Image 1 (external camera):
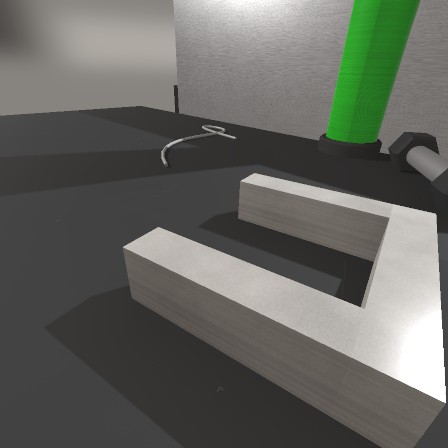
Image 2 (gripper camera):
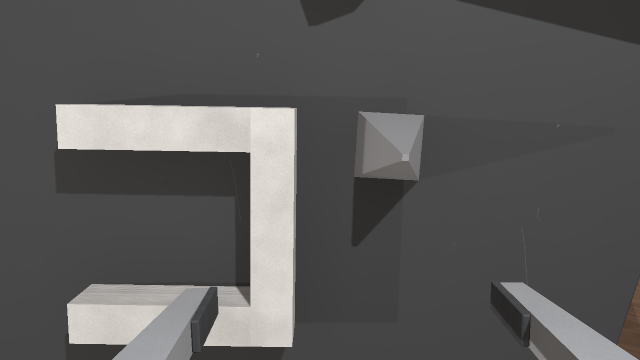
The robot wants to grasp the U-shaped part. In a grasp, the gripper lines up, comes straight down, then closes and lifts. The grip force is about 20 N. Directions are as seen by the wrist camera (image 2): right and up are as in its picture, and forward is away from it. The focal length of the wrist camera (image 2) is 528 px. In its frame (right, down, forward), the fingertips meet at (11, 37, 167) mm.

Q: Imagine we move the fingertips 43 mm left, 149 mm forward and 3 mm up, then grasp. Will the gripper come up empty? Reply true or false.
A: false
